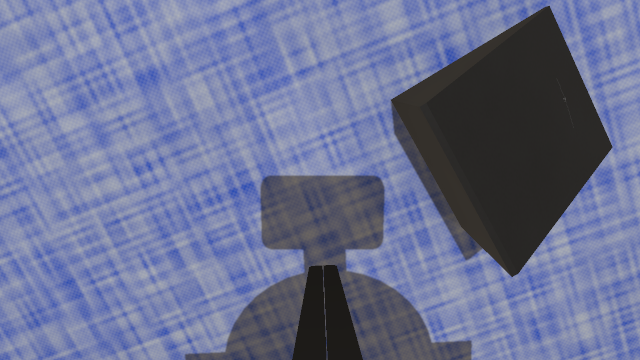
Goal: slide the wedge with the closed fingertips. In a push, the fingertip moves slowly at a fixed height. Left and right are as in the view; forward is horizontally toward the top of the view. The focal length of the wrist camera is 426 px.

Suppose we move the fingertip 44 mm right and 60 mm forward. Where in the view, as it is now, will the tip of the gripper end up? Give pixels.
[484, 63]

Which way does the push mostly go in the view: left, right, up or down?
up

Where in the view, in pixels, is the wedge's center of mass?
[495, 141]

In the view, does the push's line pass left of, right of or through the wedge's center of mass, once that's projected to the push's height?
Left of it

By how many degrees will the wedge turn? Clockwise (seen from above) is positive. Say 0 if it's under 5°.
34

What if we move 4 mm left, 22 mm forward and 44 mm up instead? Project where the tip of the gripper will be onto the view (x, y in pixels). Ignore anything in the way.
[304, 261]

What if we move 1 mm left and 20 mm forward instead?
[321, 207]

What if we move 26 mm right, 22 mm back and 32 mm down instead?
[388, 286]

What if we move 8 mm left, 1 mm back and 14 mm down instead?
[298, 256]
